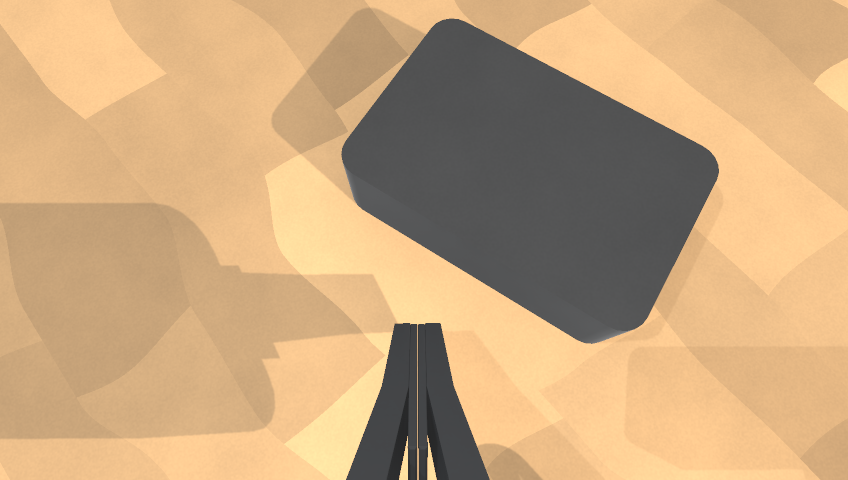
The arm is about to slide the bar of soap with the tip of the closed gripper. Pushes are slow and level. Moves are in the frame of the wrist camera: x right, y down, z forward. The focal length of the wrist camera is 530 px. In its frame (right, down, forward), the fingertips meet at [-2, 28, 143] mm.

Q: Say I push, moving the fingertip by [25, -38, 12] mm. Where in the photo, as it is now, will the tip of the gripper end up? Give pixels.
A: [503, 205]

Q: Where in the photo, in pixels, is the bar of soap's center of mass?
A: [520, 180]

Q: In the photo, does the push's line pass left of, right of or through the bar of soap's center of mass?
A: Through it

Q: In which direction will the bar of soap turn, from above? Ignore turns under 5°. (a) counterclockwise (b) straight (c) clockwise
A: b

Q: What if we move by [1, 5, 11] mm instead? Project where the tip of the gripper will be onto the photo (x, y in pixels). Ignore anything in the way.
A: [422, 354]

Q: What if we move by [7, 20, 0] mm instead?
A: [442, 416]

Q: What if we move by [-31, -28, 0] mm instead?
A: [303, 240]

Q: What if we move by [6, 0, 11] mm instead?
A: [439, 335]
